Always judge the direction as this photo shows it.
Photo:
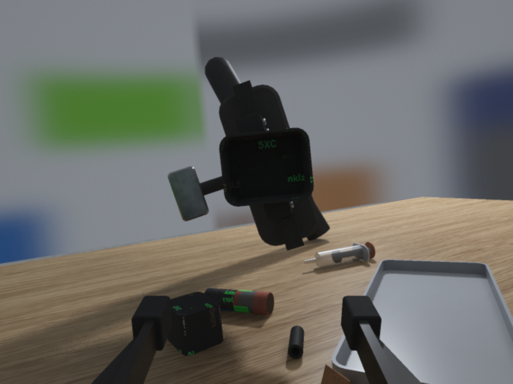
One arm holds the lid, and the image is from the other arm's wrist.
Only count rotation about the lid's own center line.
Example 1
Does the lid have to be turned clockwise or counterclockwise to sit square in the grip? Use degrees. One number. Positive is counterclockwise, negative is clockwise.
+13
